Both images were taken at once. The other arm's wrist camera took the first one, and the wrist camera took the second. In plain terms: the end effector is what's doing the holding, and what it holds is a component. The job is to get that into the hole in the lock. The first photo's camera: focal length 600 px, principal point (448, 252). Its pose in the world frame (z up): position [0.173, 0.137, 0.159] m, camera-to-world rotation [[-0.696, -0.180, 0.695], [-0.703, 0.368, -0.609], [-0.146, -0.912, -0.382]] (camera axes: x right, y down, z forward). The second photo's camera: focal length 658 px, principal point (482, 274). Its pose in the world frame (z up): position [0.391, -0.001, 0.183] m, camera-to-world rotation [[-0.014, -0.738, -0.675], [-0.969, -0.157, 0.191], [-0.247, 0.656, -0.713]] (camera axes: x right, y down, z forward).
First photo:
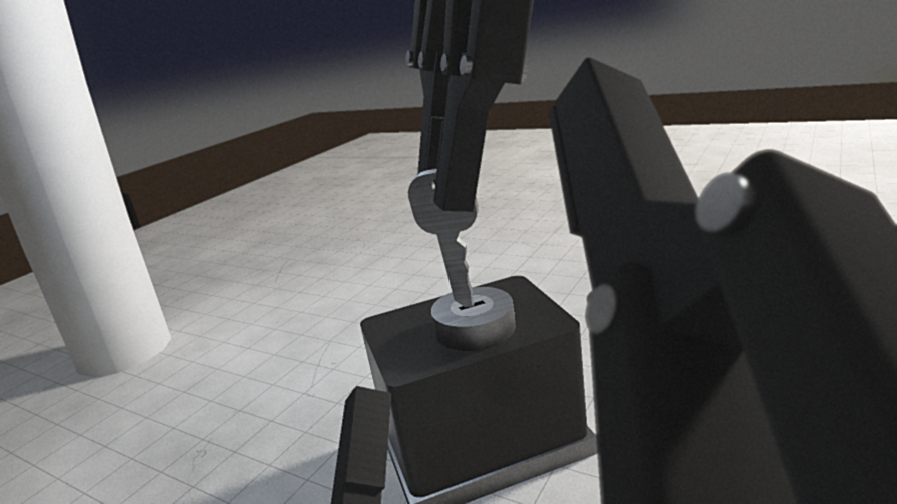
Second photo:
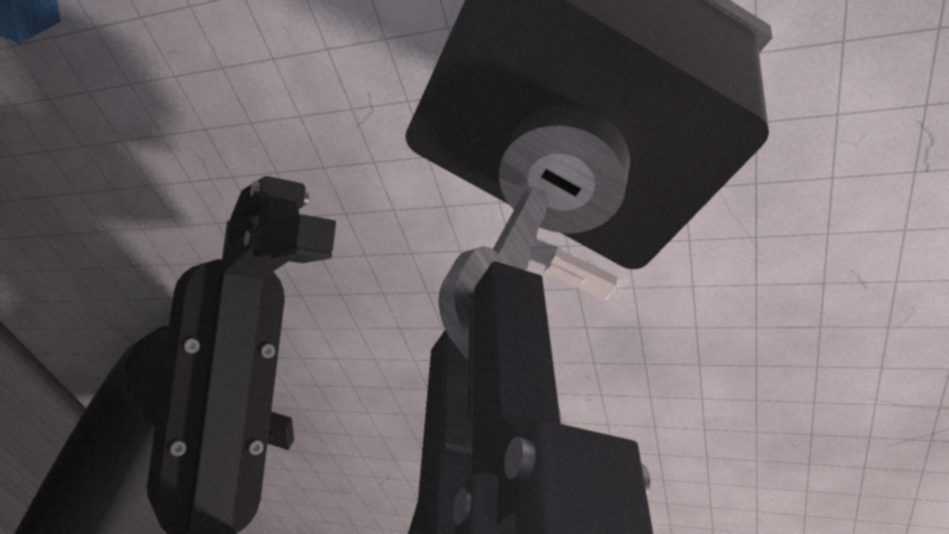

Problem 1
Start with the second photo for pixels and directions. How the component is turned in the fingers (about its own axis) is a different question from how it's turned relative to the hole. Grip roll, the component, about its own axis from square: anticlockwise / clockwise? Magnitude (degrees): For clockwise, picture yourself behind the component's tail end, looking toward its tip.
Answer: 31 deg clockwise
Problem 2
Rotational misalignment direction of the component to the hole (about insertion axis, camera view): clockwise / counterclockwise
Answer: clockwise
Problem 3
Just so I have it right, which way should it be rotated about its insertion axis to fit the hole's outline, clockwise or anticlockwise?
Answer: Anticlockwise
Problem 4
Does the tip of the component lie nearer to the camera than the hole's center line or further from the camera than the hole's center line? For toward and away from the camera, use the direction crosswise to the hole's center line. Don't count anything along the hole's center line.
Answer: Further
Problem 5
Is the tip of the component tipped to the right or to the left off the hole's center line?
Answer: Right
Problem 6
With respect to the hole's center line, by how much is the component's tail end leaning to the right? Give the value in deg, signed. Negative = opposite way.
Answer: -5
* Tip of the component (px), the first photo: (469, 305)
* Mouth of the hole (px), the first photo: (471, 305)
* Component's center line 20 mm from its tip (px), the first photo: (456, 252)
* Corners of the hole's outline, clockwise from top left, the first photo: (457, 307), (482, 300), (485, 303), (460, 310)
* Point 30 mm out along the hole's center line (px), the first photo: (459, 224)
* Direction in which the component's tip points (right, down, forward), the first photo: [0.23, 0.88, 0.41]
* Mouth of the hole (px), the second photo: (561, 182)
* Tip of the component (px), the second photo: (542, 197)
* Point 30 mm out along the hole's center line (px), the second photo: (535, 271)
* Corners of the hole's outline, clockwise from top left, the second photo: (546, 168), (582, 188), (575, 196), (540, 177)
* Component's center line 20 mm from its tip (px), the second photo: (516, 251)
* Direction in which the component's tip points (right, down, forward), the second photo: [0.33, -0.62, 0.71]
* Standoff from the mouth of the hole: 3 mm
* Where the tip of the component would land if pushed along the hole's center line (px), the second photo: (544, 191)
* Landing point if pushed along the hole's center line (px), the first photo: (470, 311)
